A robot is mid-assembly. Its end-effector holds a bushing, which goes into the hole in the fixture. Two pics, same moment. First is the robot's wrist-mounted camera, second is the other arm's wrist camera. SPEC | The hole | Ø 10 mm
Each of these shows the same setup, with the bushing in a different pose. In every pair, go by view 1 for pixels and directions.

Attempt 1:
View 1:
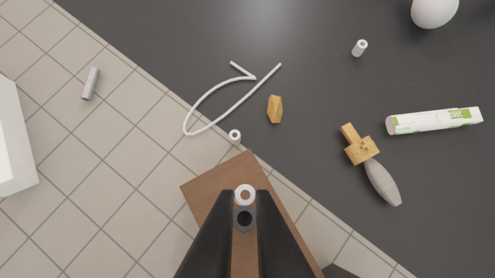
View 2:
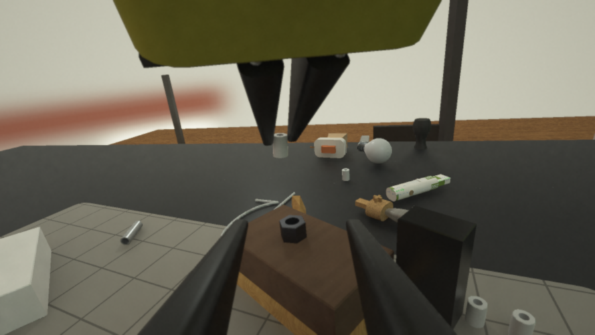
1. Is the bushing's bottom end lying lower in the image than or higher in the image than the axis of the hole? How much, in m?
Higher, 0.0112 m
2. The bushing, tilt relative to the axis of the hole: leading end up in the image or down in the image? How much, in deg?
Up, 2.4°

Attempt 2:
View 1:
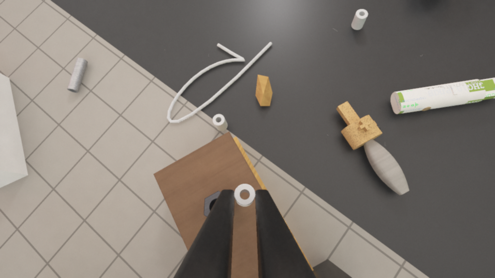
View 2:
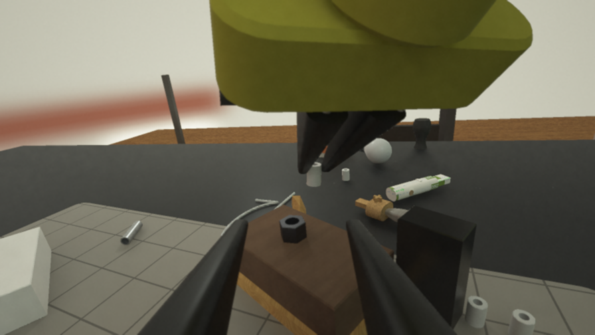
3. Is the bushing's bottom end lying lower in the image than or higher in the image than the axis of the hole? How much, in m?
Higher, 0.0040 m
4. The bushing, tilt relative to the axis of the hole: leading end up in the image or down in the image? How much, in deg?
Up, 0.1°

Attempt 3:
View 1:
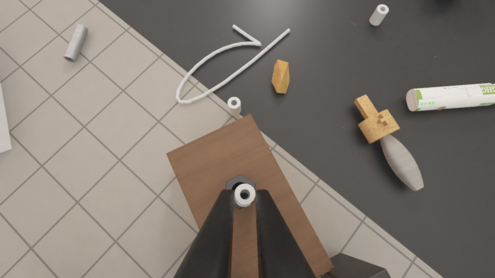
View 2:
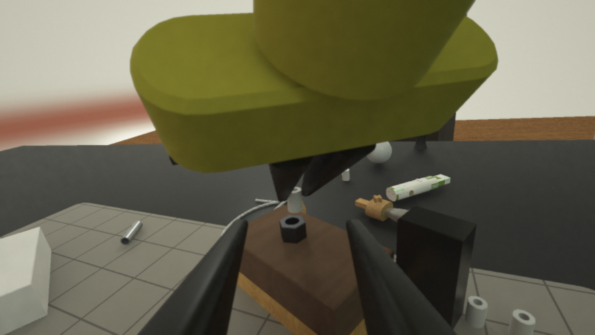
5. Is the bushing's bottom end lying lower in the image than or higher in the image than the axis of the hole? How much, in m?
Lower, 0.0040 m
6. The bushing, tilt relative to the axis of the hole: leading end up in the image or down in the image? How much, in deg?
Down, 0.6°

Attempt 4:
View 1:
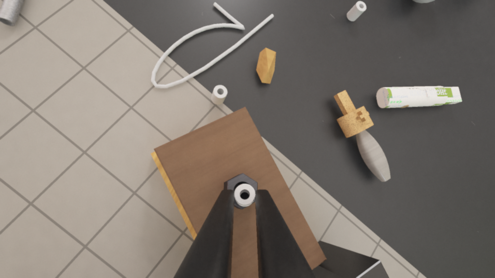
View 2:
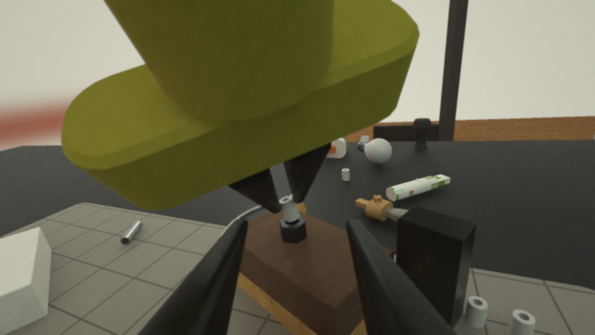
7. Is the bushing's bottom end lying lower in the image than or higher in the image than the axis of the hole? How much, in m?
Lower, 0.0029 m
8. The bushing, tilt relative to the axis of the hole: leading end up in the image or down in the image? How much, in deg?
Down, 4.6°

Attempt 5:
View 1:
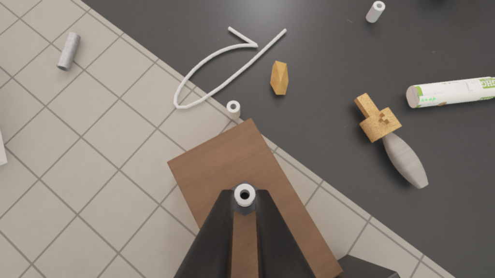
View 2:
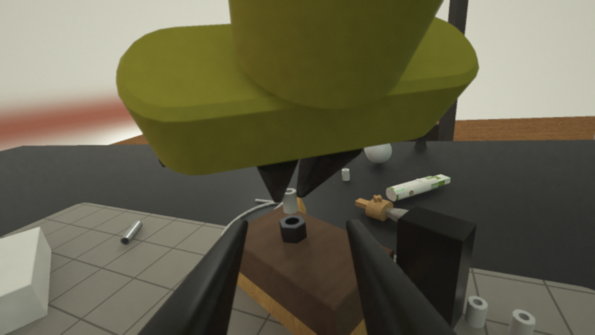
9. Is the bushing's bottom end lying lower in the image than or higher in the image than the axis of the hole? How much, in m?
0.0000 m
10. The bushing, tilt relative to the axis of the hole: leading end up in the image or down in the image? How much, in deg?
0.0°

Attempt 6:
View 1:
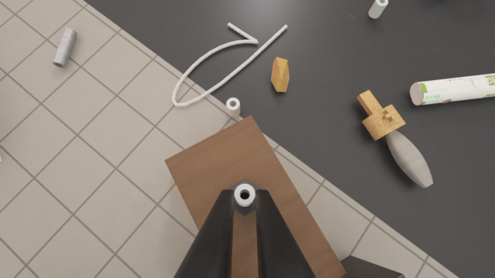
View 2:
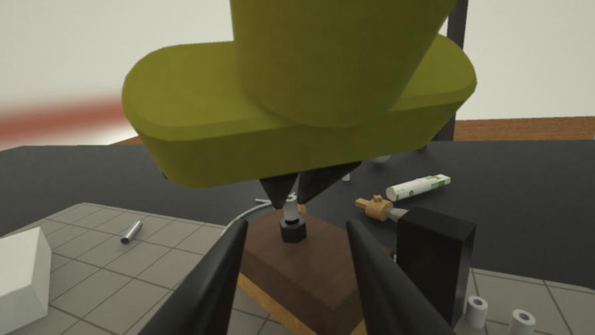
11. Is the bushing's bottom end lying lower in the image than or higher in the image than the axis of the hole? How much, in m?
0.0000 m
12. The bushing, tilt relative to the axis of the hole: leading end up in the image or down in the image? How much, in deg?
0.0°
